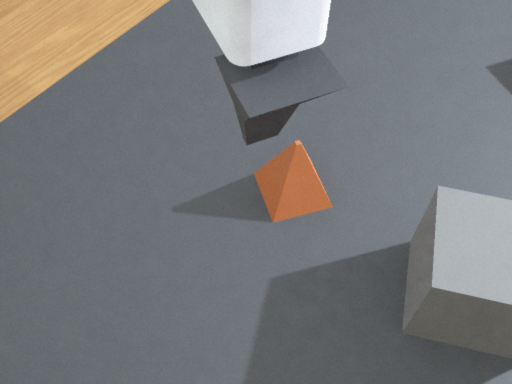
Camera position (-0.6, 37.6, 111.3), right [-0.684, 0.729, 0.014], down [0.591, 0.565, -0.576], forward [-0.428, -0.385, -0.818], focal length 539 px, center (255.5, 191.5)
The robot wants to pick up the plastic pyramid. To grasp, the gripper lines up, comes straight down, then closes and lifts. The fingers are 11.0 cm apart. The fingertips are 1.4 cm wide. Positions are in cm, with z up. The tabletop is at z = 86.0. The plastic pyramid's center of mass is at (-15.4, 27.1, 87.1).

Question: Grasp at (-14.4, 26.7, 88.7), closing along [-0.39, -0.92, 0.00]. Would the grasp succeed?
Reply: Yes
